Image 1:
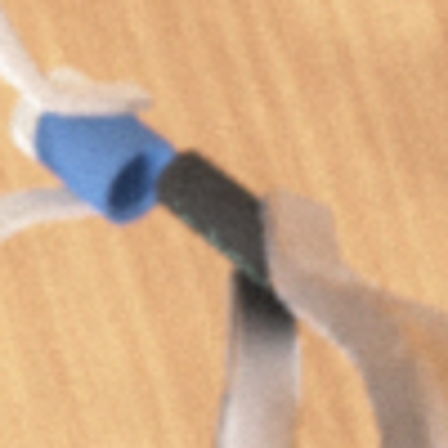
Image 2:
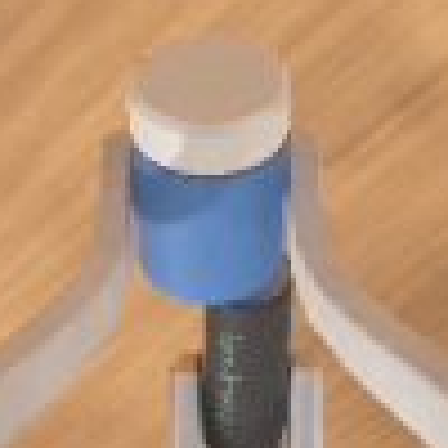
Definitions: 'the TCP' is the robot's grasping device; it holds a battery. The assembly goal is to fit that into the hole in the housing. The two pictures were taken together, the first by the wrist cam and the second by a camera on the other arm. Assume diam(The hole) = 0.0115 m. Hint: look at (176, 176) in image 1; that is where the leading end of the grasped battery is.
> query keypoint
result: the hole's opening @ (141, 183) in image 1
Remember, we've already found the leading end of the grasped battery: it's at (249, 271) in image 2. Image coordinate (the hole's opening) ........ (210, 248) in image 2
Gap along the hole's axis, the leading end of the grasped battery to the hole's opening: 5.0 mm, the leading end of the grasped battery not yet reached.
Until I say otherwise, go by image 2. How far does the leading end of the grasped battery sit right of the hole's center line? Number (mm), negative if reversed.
4.3
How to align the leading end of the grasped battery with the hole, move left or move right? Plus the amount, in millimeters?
Left, 4.3 mm
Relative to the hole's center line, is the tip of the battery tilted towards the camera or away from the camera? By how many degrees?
Towards, 2 degrees
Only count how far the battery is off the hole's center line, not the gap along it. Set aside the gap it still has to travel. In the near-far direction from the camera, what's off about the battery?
It's too far from the camera.
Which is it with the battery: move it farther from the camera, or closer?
Move it closer to the camera, 1.3 mm.
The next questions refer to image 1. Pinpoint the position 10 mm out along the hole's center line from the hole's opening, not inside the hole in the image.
(183, 217)
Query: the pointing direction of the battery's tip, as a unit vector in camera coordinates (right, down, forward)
[-0.72, -0.57, 0.40]
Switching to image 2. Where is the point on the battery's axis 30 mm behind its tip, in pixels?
(242, 426)
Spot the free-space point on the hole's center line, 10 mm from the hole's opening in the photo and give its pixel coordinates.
(211, 309)
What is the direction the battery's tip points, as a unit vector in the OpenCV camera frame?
[0.02, -0.77, -0.64]
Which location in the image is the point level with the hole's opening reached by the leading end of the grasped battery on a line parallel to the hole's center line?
(249, 240)
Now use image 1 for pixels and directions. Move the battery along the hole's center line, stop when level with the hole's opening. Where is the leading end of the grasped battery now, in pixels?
(155, 159)
